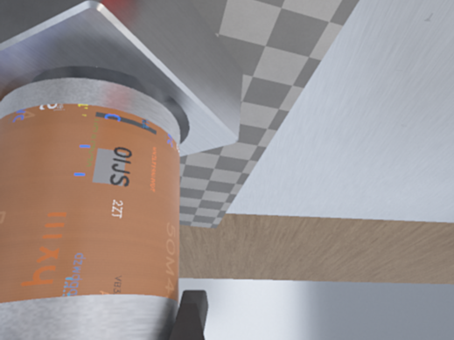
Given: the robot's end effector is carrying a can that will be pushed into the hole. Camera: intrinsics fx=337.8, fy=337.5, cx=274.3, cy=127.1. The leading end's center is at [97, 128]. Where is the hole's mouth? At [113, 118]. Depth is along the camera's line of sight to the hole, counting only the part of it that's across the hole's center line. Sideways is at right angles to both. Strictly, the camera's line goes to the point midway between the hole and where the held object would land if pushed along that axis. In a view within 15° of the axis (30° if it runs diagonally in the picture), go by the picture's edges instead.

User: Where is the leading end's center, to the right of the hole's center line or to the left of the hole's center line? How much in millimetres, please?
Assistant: 4.4 mm left

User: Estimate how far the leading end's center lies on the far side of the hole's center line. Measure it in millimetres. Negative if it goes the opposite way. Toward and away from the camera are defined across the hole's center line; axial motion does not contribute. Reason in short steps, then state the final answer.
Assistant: Leading end at [97, 128], hole at [113, 118]
Gap along the axis ≈ 10.6 mm
Pushed straight in, it lands at [105, 106]
Its miss has a component of 8.8 px to the near side
Scale that way ≈ 1.31 px/mm
Offset = 8.8 / 1.31 = 6.7 mm
Final answer: -6.7

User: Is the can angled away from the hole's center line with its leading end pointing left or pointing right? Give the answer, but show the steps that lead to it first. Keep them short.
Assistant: Leading end at [97, 128]
50 mm back along its center line: [73, 266]
If it were straight, that would be at [48, 268]
The difference has a component of 24.0 px right
At about 3.79 px/mm, that's 24.0 / 3.79 = 6.3 mm
Its back end leans asin(6.3 / 50) = 7° that way, so its leading end points left
Final answer: Left
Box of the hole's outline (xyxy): [27, 65, 189, 154]
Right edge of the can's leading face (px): [171, 141]
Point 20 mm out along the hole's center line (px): [100, 160]
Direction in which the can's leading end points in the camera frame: [-0.15, -0.82, 0.55]
